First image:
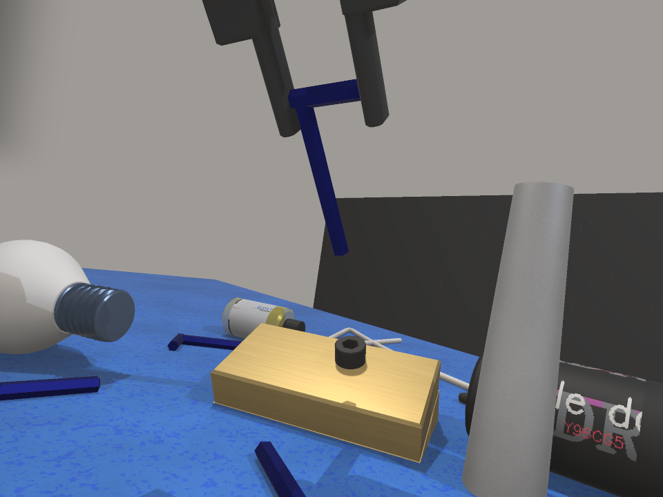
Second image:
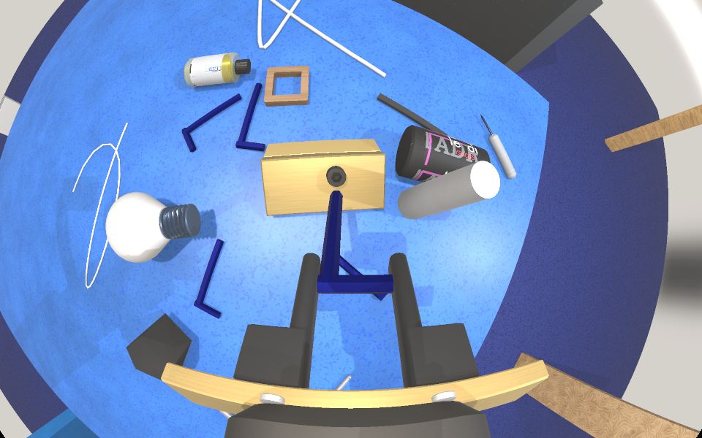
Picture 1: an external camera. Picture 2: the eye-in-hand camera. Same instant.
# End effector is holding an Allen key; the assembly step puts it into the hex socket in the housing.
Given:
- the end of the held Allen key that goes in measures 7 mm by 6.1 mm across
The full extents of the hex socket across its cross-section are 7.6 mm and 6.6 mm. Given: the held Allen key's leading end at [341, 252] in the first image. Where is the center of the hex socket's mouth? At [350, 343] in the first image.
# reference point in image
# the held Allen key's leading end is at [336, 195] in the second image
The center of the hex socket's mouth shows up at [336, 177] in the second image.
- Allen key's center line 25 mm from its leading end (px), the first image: [327, 198]
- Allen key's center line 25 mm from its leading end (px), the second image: [333, 221]
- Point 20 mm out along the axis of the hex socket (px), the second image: [339, 184]
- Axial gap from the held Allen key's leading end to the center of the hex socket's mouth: 43 mm
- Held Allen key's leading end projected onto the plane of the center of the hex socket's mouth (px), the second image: [330, 177]
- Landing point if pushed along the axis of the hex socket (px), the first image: [341, 342]

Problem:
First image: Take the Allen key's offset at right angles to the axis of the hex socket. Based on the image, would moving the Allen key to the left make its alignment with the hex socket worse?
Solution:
Yes

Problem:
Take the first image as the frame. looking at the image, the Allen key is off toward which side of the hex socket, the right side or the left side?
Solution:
the left side

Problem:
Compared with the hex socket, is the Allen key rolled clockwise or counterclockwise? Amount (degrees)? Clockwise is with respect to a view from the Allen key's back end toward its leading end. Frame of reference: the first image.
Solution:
0°

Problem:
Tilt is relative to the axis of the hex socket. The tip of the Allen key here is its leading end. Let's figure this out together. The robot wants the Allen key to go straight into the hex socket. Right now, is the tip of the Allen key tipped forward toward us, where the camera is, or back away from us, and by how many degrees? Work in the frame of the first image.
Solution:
Back away from us, 9 degrees.

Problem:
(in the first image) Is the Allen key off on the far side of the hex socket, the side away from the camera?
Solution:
Yes

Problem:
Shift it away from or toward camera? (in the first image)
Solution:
Toward

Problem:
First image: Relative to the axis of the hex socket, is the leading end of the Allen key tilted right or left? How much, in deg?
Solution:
Right, 12°

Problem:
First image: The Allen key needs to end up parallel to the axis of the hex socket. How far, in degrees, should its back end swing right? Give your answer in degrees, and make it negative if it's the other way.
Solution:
+12
